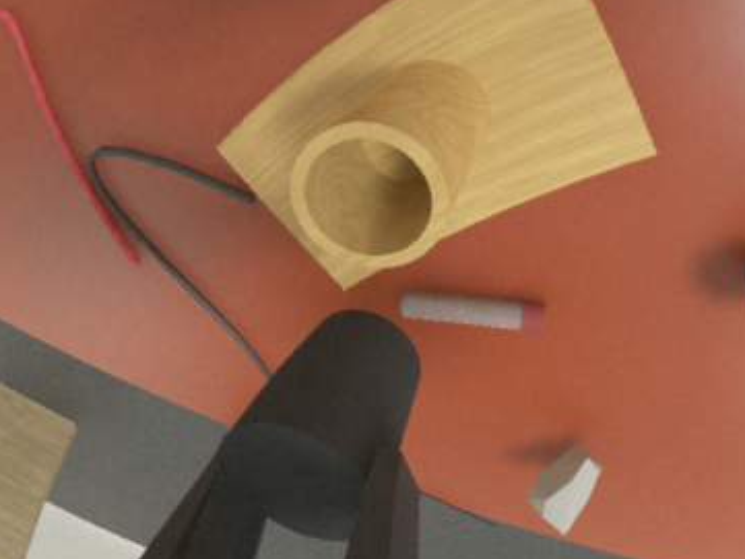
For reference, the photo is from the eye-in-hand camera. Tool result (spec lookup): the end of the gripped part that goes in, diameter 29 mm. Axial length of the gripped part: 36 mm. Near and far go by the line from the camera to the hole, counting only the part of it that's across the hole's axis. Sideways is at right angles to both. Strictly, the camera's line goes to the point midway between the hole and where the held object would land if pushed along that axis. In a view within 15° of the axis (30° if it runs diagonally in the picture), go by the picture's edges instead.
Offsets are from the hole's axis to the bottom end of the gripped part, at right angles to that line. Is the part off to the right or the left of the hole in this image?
The right

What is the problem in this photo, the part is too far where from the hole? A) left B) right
B

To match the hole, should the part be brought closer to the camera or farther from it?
Closer

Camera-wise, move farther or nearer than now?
Nearer

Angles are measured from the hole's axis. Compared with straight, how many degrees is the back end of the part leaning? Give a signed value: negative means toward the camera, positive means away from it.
-8.7°

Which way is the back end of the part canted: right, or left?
It's canted left.
